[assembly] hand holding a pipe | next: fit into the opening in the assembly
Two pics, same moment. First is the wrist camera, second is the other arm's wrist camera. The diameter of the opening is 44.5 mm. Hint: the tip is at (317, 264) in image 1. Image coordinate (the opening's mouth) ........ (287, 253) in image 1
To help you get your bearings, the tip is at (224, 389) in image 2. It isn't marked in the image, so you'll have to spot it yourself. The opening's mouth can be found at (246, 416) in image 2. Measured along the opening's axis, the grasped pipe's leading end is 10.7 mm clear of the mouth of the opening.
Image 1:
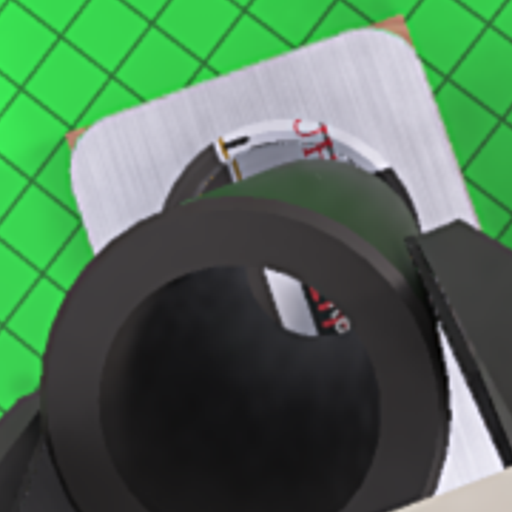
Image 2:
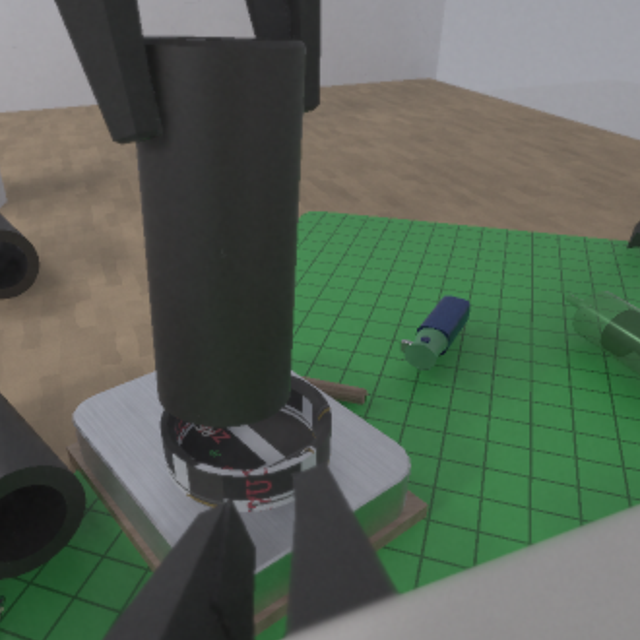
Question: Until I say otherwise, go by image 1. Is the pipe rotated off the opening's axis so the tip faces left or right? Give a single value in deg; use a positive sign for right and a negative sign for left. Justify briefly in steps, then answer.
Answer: Tip at (317, 264)
50 mm back along its center line: (286, 319)
If it were straight, that would be at (311, 296)
The difference has a component of 25.5 px left
At about 7.52 px/mm, that's 25.5 / 7.52 = 3.4 mm
Its tail end leans asin(3.4 / 50) = 4° that way, so its tip points right
Answer: 4
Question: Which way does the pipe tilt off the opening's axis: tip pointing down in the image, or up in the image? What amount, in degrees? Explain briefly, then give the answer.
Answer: Tip at (317, 264)
50 mm back along its center line: (286, 319)
If it were straight, that would be at (311, 296)
The difference has a component of 23.1 px down in the image
At about 7.55 px/mm, that's 23.1 / 7.55 = 3.1 mm
Its tail end leans asin(3.1 / 50) = 4° that way, so its tip points up in the image
Answer: 4° up
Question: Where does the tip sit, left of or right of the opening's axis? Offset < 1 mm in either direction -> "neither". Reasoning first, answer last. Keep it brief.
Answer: Tip at (317, 264), opening at (287, 253)
Gap along the axis ≈ 10.7 mm
Pushed straight in, it lands at (317, 259)
Its miss has a component of 30.2 px right
Scale that way ≈ 5.13 px/mm
Offset = 30.2 / 5.13 = 5.9 mm
Answer: right
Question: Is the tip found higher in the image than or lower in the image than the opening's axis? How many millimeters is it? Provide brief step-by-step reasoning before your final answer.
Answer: Tip at (317, 264), opening at (287, 253)
Gap along the axis ≈ 10.7 mm
Pushed straight in, it lands at (317, 259)
Its miss has a component of 5.7 px down in the image
Scale that way ≈ 5.14 px/mm
Offset = 5.7 / 5.14 = 1.1 mm
Answer: 1.1 mm lower
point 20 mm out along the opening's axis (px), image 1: (282, 262)
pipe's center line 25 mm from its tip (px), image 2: (222, 312)
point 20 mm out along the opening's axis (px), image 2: (242, 361)
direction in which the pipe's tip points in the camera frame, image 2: [-0.02, 0.86, 0.51]
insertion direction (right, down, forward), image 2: [0.02, 0.81, 0.58]
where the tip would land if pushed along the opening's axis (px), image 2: (226, 418)
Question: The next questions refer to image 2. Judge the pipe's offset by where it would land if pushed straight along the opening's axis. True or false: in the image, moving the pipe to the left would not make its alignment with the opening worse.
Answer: False
